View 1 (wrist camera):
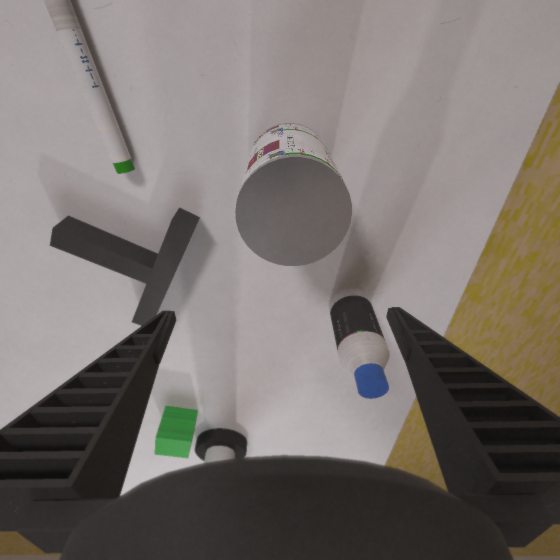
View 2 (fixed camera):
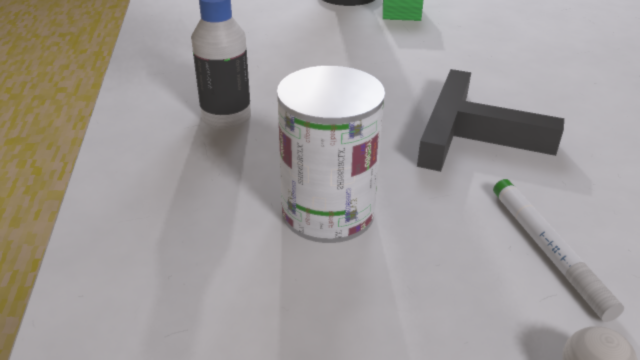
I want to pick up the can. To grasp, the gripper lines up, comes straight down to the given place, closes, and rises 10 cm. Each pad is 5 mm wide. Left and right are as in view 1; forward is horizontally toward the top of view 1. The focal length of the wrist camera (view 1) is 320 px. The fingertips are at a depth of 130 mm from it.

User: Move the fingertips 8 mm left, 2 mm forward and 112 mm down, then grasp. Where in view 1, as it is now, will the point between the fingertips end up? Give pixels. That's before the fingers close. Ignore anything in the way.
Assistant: (268, 203)

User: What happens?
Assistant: A finger hits the can on the way in.

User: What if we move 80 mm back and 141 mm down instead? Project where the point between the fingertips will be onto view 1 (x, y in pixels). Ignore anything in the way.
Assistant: (279, 277)

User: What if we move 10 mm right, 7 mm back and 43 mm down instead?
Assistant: (298, 270)

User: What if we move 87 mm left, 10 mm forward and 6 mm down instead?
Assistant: (65, 285)

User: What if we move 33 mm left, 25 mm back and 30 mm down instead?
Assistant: (217, 313)
